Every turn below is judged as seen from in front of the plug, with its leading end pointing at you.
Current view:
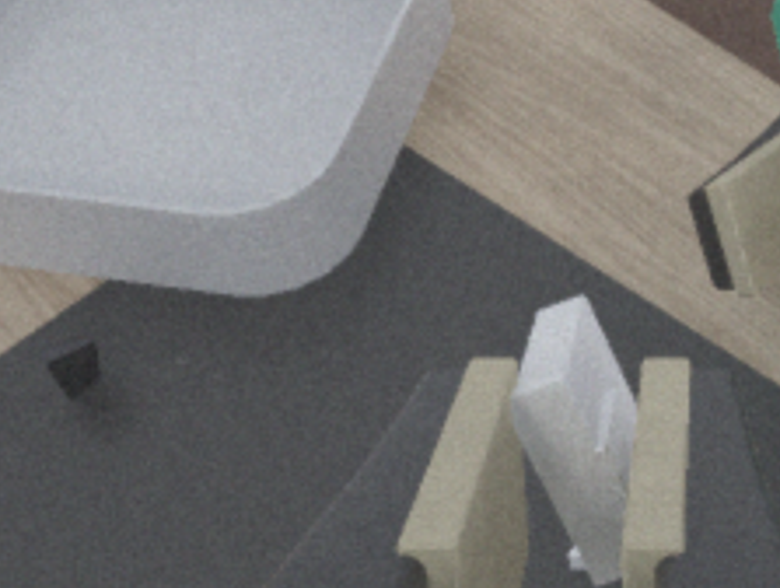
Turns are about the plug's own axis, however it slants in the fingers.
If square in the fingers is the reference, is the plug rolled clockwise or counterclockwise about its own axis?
Clockwise
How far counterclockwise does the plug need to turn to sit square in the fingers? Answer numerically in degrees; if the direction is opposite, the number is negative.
22
